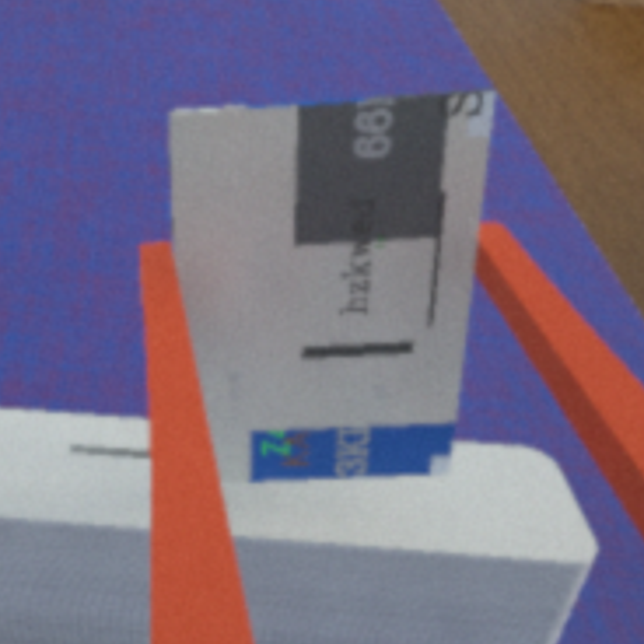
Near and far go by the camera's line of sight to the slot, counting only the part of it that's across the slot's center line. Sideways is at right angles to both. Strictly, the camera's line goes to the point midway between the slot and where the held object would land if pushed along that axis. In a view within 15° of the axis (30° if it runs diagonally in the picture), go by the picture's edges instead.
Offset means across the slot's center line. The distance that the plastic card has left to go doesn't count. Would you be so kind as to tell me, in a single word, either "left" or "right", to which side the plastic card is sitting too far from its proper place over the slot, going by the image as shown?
right
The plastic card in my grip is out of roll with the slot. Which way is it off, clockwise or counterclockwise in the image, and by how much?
Counterclockwise, by 2°.
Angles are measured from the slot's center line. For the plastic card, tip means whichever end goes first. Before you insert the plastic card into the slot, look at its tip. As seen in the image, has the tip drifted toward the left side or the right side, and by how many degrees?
The right side, 8 degrees
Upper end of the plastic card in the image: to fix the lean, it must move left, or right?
right
